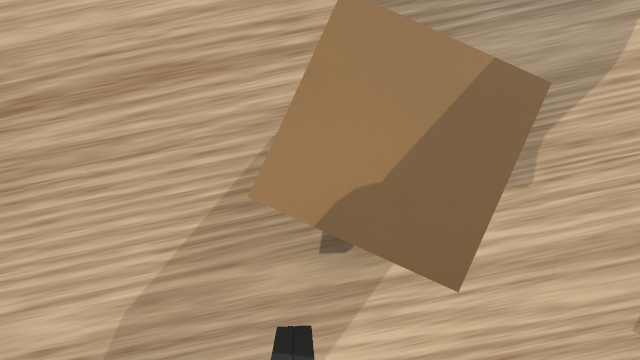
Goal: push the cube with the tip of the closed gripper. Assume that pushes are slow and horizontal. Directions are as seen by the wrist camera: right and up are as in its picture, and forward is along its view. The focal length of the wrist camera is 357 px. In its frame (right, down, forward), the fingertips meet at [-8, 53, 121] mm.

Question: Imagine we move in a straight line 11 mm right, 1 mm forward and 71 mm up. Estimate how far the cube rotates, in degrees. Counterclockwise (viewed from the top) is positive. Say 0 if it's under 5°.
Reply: -35
